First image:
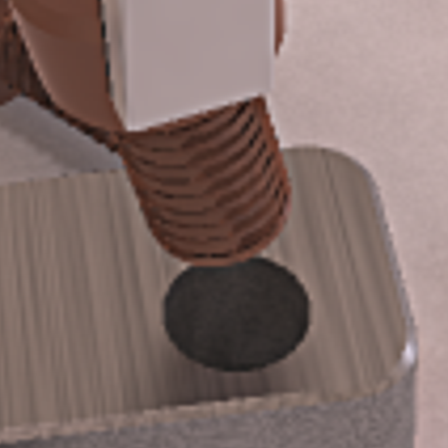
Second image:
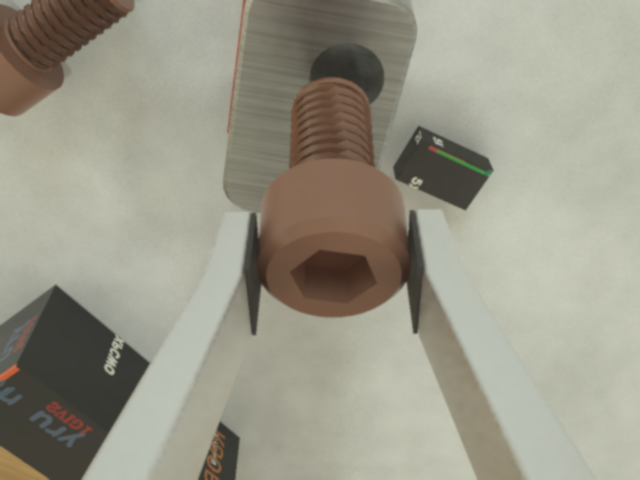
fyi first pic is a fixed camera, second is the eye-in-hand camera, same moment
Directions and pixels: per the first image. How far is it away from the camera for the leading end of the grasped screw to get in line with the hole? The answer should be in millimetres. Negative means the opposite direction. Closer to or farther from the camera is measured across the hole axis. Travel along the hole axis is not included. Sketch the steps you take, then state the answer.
The first image: tip at (220, 209), hole at (236, 311)
The second image: tip at (330, 108), hole at (346, 78)
Let g be the gap along the axis, d the offset away from the first image's camera, and s the offset to the right in the first image
s ≈ -1.2 mm
In the first image it looks 13.5 mm out along the axis: 0.61 g + 0.79 d = 13.5
In the second image it looks -4.4 mm across the axis (right is positive): -0.94 d + 0.35 s = -4.4
Solving: g = 16.6 mm, d = 4.2 mm
=> -4.2
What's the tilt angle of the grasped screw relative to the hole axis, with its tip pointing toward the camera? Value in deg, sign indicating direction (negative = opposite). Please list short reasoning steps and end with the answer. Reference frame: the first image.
If it were straight, the grasped screw would be seen about 40° from end-on
It's seen about 38° from end-on
Its rear end leans 40 - 38 = 2° toward the camera, so its tip points away from the camera
=> -2
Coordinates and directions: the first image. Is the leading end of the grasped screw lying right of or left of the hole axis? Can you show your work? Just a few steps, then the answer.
Tip at (220, 209), hole at (236, 311)
Gap along the axis ≈ 16.6 mm
Pushed straight in, it lands at (225, 287)
Its miss has a component of 9.0 px left
Scale that way ≈ 7.35 px/mm
Offset = 9.0 / 7.35 = 1.2 mm
=> left
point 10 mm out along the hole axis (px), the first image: (233, 264)
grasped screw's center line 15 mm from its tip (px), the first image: (196, 140)
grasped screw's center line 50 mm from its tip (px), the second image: (333, 260)
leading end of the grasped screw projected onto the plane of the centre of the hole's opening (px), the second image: (330, 78)
